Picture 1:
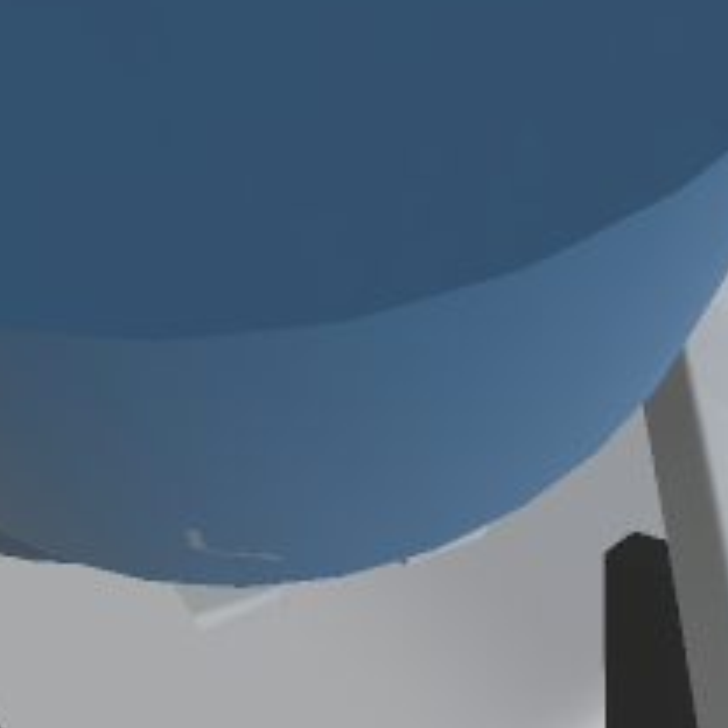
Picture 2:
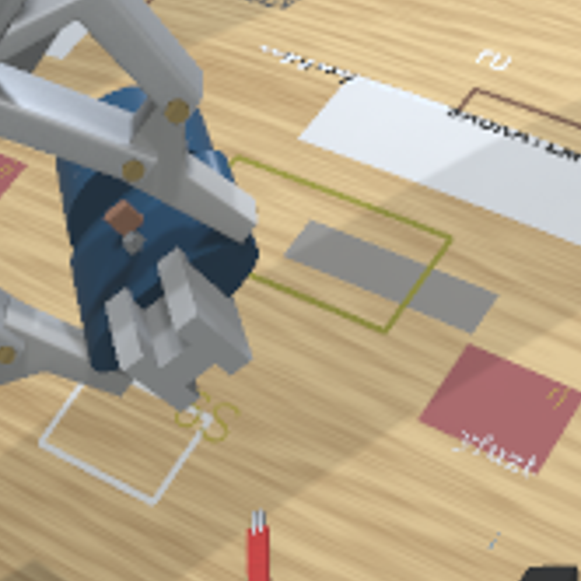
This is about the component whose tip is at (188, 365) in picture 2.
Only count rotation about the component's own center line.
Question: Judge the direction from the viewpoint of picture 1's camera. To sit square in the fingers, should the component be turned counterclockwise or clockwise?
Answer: Clockwise

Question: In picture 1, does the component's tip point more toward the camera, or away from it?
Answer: Away
